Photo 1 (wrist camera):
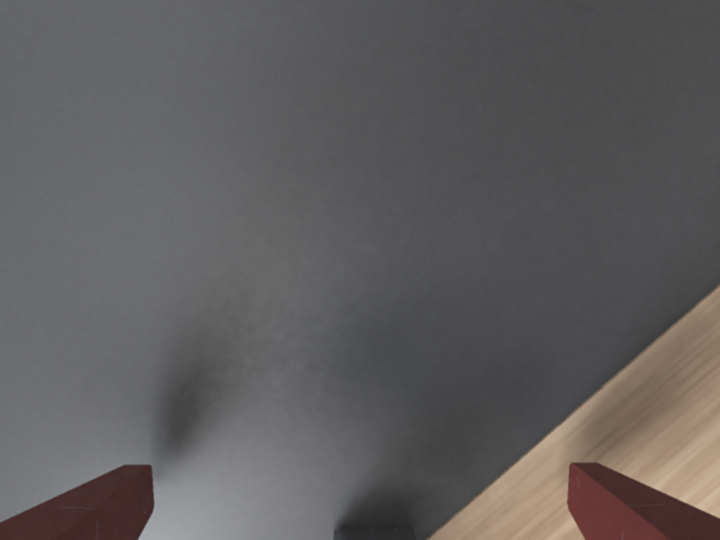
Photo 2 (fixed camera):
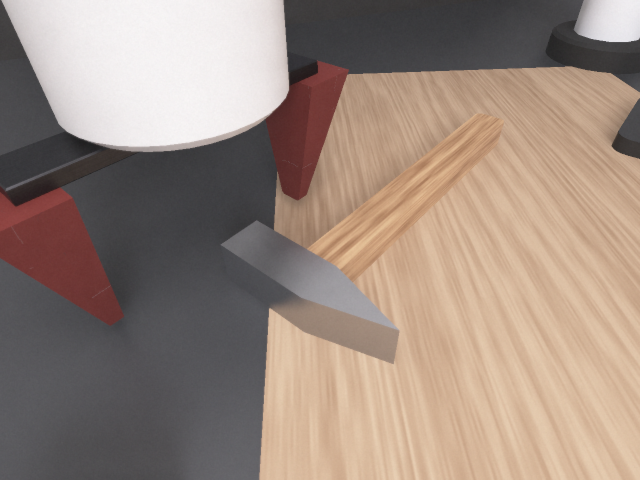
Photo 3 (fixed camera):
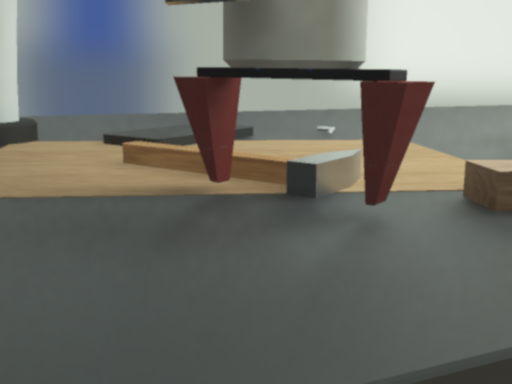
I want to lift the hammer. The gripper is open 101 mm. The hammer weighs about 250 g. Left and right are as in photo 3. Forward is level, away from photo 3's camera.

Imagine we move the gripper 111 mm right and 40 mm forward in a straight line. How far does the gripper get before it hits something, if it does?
About 42 mm
